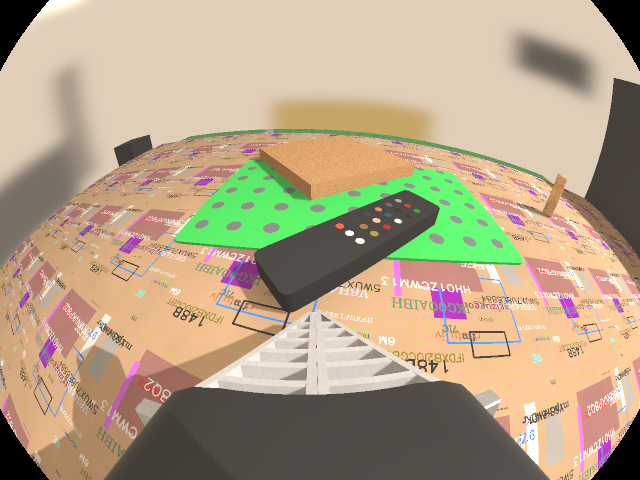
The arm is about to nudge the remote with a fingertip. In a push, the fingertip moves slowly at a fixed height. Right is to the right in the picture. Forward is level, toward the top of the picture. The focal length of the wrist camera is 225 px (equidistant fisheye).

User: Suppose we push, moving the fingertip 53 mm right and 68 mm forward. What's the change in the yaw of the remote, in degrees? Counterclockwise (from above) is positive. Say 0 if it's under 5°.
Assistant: 0

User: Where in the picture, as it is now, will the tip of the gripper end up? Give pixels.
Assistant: [383, 245]
